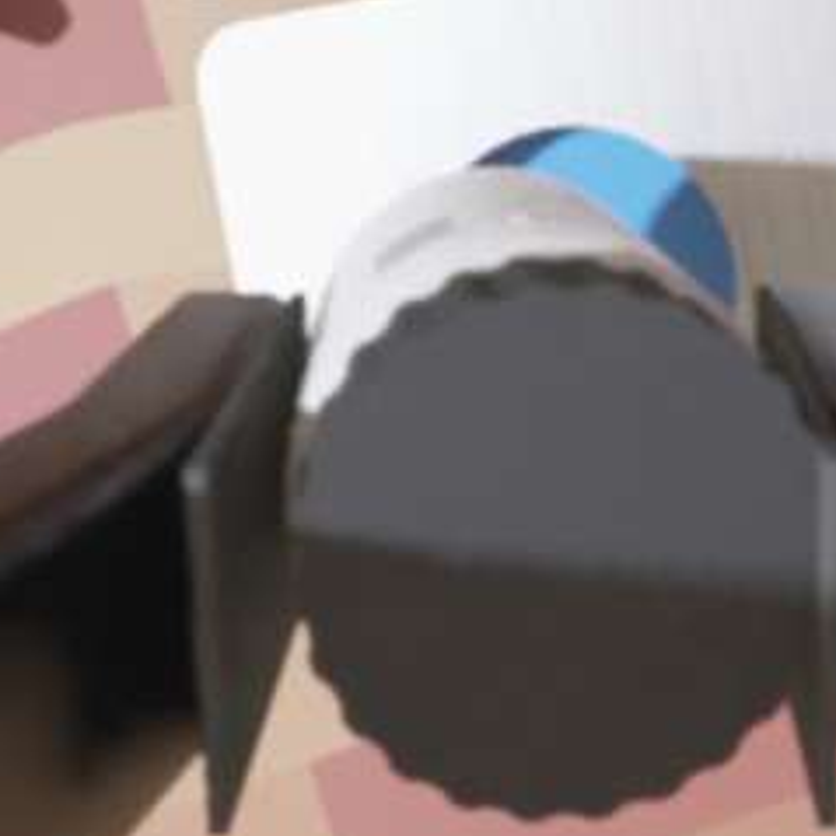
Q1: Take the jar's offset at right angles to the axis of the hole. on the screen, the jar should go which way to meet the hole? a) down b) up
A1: b
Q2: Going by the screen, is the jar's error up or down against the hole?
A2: The error is down on the screen.
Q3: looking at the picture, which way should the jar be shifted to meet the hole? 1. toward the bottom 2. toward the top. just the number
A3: 2
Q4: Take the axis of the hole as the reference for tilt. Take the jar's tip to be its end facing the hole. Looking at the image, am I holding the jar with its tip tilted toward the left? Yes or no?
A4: Yes
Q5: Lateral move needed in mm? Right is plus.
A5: 5 mm
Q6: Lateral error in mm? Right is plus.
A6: -5 mm
